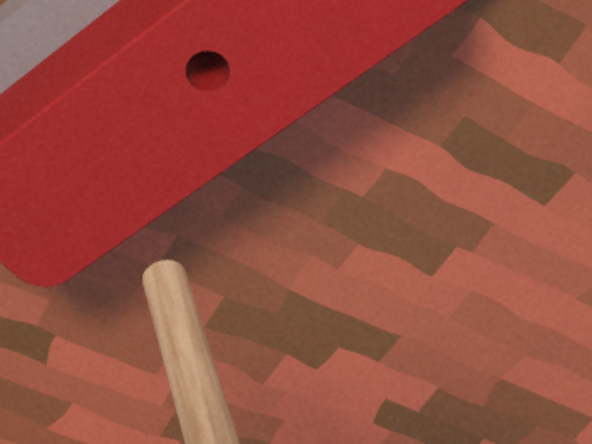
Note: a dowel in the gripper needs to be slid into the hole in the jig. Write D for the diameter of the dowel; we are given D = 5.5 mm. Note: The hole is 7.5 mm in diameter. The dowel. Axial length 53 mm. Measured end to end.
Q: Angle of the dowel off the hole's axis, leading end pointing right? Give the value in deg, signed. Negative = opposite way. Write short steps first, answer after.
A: Leading end at [163, 275]
20 mm back along its center line: [196, 388]
If it were straight, that would be at [162, 382]
The difference has a component of 34.0 px right
At about 9.12 px/mm, that's 34.0 / 9.12 = 3.7 mm
Its back end leans asin(3.7 / 20) = 11° that way, so its leading end points left
=> -11
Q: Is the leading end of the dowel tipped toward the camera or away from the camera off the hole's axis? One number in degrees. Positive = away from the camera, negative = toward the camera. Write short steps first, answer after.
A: If it were straight, the dowel would be seen about 36° from end-on
It's seen about 41° from end-on
Its back end leans 41 - 36 = 5° away from the camera, so its leading end points toward the camera
=> -5
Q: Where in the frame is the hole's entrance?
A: [207, 71]
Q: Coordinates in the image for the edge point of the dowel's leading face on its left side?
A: [141, 278]
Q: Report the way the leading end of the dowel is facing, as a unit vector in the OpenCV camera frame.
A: [-0.27, -0.64, 0.72]
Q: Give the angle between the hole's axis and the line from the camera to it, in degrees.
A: 26°
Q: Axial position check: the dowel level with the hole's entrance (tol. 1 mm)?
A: no
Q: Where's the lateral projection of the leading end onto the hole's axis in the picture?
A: [218, 277]
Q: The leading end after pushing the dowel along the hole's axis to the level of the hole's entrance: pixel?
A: [166, 69]
